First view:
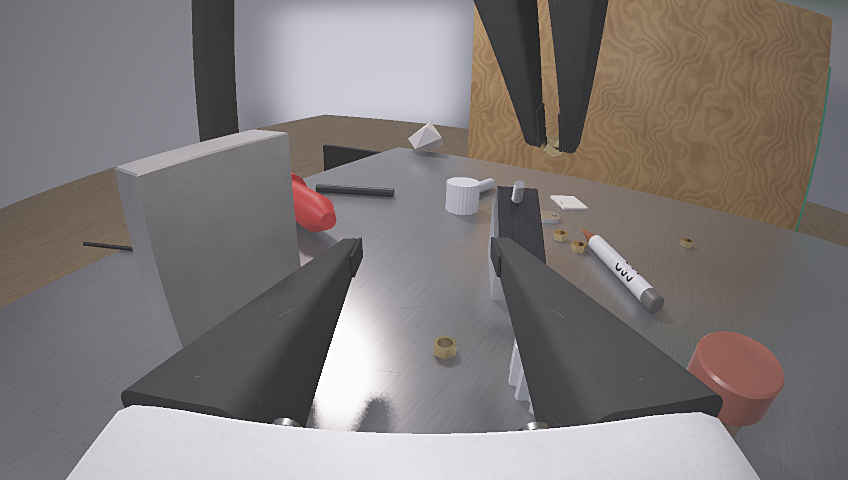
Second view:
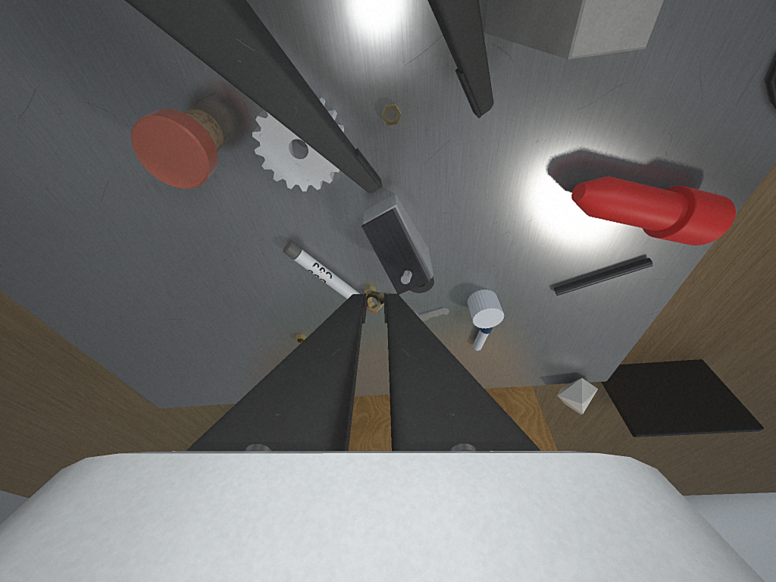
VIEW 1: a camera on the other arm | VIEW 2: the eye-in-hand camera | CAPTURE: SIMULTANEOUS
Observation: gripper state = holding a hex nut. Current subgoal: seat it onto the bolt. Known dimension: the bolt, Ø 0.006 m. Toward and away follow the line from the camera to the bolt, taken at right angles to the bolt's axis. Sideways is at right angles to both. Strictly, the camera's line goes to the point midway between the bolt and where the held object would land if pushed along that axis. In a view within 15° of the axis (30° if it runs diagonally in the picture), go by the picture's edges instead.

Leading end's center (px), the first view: (551, 149)
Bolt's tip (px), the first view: (519, 184)
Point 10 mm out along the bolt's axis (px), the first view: (522, 170)
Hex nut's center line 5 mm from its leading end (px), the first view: (555, 142)
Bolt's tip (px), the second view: (405, 280)
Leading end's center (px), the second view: (377, 299)
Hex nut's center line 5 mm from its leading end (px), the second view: (372, 302)
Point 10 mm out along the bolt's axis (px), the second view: (402, 285)
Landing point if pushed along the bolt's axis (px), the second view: (386, 283)
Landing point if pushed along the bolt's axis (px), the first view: (541, 189)
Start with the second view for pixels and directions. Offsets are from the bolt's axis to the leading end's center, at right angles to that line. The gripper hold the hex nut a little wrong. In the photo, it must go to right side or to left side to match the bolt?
Right side
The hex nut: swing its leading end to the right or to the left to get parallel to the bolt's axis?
Left
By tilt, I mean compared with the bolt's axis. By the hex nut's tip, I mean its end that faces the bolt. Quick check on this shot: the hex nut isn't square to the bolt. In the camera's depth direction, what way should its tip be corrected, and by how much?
Away from the camera, 9°
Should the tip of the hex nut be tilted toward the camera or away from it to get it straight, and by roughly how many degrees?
Away from the camera, 9°
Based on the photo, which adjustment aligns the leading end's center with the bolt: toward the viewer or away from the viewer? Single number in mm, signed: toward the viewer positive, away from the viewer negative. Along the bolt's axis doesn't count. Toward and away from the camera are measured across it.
8
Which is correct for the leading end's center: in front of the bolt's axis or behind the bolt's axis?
Behind
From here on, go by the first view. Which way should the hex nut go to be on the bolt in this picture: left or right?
left
